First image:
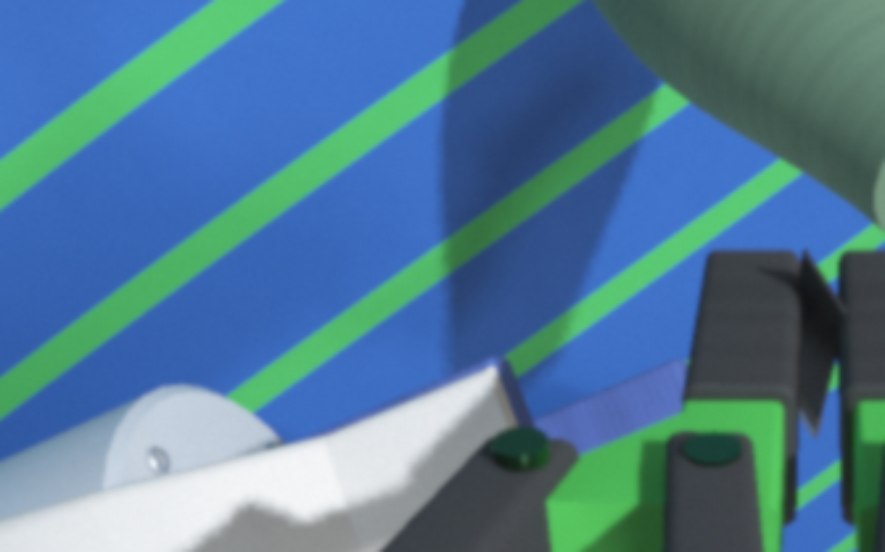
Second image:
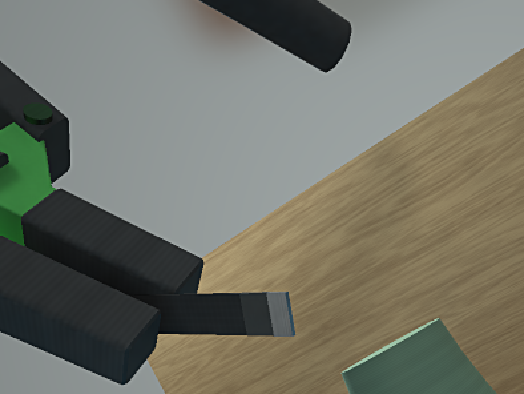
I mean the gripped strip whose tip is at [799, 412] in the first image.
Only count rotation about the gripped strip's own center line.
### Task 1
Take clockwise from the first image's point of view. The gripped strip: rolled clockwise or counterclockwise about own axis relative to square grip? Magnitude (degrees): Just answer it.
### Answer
Counterclockwise, 32°
